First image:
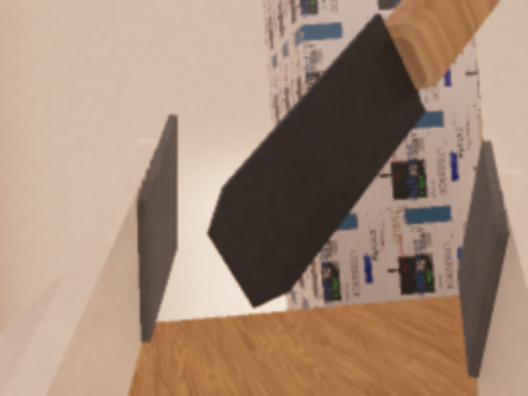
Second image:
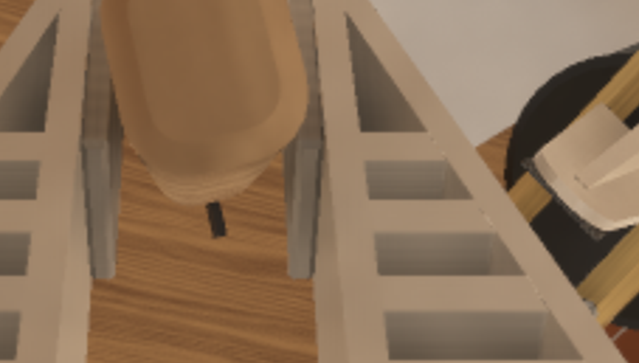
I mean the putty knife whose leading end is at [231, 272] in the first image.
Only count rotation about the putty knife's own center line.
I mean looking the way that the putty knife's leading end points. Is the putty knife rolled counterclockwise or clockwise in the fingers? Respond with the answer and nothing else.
Counterclockwise
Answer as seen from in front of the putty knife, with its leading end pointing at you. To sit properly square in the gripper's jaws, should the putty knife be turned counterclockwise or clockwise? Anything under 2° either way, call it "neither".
Counterclockwise
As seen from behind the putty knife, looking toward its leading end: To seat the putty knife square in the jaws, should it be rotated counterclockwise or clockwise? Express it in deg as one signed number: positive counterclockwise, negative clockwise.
-14
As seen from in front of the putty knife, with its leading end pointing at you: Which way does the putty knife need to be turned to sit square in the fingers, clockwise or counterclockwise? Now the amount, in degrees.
Counterclockwise, 14°
